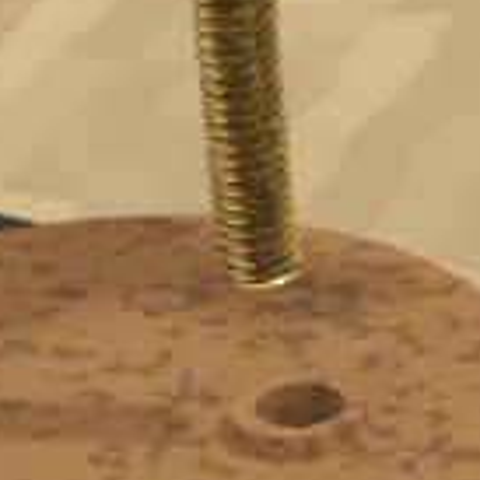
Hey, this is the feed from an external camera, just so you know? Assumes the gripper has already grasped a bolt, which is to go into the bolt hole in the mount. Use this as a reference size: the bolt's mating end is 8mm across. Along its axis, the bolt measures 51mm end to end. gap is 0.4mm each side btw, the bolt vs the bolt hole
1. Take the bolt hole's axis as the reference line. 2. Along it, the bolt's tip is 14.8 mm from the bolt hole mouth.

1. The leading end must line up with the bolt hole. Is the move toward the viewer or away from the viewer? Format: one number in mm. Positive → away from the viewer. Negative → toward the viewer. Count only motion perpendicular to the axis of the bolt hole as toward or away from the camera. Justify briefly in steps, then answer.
Leading end at [259, 273], bolt hole at [299, 404]
Gap along the axis ≈ 14.8 mm
Pushed straight in, it lands at [272, 407]
Its miss has a component of 0.1 px toward the viewer
Scale that way ≈ 4.97 px/mm
Offset = 0.1 / 4.97 = 0.0 mm
Answer: 0.0
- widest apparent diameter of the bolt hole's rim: 90 px
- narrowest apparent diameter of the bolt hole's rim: 44 px
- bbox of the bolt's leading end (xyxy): [220, 255, 299, 291]
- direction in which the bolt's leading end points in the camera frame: [0.04, 0.89, 0.45]
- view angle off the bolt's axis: 63°
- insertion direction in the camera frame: [0.04, 0.89, 0.45]
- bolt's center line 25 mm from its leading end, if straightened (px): [237, 31]
